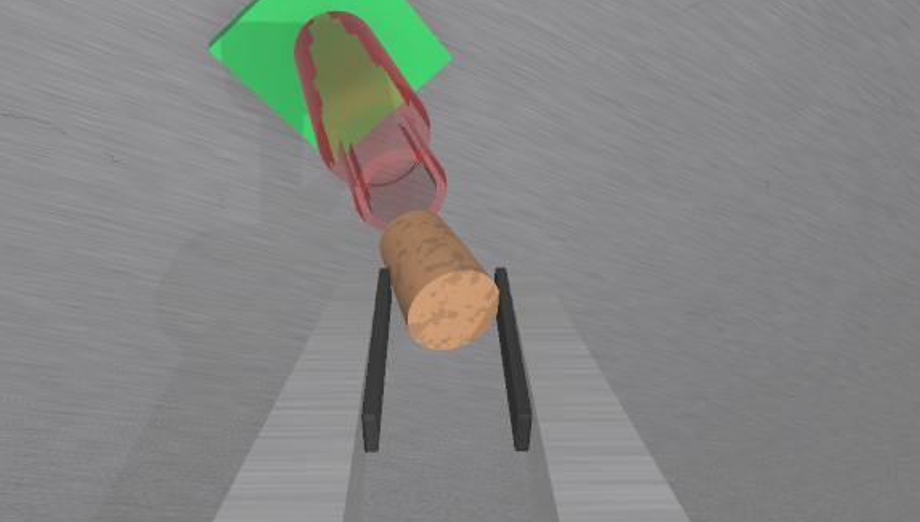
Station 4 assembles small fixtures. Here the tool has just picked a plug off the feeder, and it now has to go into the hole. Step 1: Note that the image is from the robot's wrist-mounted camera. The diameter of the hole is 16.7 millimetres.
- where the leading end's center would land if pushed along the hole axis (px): (394, 197)
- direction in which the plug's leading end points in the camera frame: [-0.32, -0.49, 0.81]
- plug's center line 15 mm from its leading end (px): (438, 283)
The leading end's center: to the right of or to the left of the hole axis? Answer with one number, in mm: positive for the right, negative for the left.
-1.8
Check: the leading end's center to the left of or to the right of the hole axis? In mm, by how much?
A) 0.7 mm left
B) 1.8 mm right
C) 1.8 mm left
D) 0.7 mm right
C
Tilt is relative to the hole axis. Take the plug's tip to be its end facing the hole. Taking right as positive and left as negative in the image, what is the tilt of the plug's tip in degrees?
-4°
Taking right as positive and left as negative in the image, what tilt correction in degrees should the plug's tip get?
4°
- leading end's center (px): (414, 241)
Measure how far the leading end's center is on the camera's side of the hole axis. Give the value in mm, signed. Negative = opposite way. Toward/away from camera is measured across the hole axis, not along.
-0.2
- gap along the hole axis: 18.9 mm
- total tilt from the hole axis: 4°
